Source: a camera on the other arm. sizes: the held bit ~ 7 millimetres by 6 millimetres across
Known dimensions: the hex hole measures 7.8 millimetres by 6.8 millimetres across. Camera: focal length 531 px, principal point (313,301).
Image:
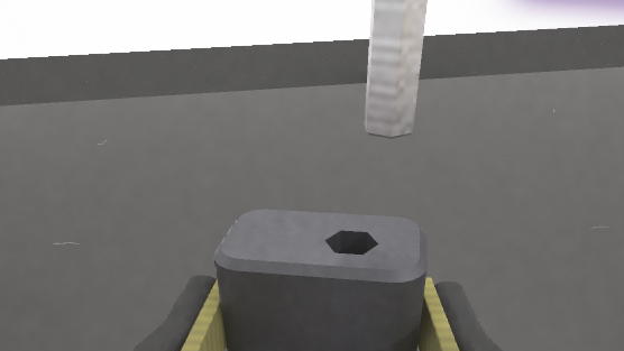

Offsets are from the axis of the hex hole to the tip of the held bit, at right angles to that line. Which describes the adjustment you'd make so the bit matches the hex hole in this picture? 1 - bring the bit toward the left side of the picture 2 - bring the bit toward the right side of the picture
1
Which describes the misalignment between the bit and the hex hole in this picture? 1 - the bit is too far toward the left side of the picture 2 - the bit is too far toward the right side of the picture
2
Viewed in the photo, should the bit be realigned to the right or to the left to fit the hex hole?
Left
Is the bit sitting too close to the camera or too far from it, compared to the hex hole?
Too far
